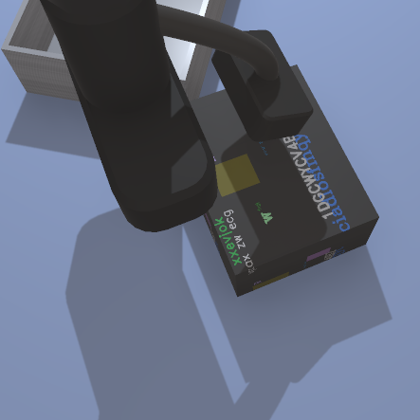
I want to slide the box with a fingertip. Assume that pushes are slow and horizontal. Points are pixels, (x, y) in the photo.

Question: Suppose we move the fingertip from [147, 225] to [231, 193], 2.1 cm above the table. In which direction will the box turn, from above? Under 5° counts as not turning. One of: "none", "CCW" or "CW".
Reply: none

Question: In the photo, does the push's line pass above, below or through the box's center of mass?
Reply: Through it

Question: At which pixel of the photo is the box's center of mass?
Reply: [267, 178]

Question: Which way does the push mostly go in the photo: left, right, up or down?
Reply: right
